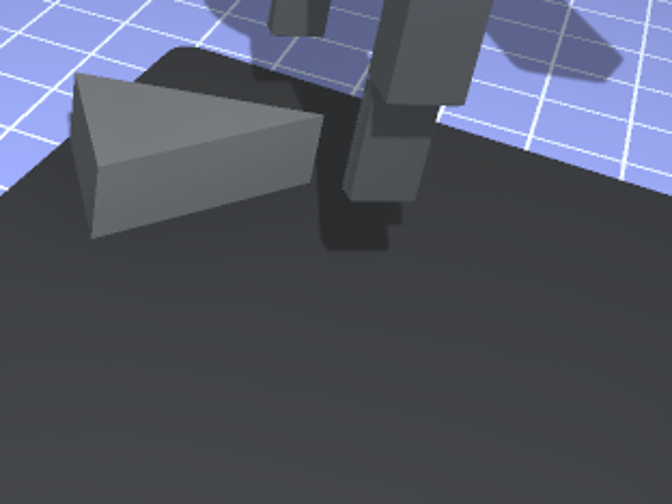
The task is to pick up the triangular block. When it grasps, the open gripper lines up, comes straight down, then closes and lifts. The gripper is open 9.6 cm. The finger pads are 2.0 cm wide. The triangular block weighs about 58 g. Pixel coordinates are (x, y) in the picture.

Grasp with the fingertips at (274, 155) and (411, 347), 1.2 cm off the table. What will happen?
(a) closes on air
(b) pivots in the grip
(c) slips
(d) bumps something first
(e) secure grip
d
